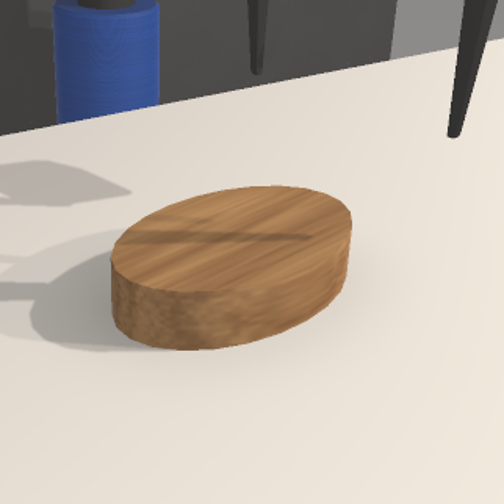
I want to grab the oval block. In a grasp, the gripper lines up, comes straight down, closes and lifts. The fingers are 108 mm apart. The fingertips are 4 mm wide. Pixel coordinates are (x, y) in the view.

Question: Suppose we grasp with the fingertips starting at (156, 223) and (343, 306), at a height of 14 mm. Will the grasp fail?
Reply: No.
